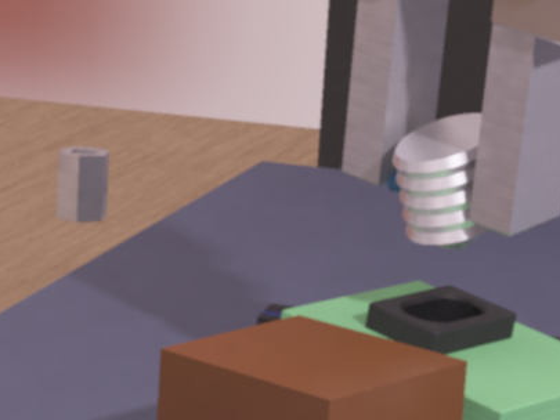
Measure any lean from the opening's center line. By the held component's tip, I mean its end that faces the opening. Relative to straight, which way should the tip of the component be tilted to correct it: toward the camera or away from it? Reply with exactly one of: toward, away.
toward
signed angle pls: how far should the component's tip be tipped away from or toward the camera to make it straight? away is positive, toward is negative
-9°
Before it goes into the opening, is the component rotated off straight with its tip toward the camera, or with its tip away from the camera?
It's rotated with its tip away from the camera.
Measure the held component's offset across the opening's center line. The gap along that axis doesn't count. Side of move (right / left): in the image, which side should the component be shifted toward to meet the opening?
Left
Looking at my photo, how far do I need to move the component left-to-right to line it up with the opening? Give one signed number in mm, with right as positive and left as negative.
-1.8 mm
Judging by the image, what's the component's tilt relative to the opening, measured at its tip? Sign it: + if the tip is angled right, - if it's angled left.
19°
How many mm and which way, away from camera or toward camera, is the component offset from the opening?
2.4 mm away from the camera.
